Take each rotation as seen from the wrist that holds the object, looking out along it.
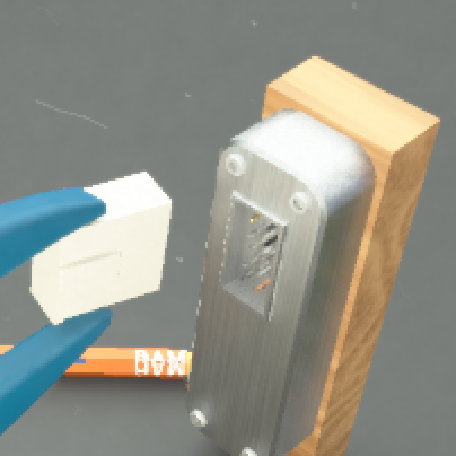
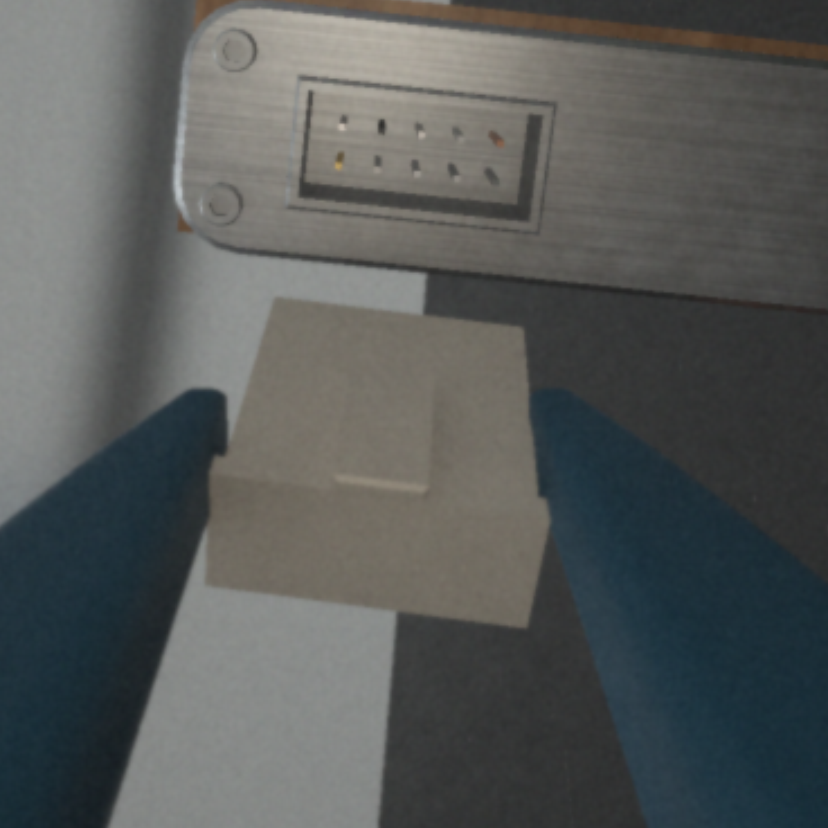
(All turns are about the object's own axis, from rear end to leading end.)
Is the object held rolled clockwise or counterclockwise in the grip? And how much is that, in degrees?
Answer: 6 deg clockwise
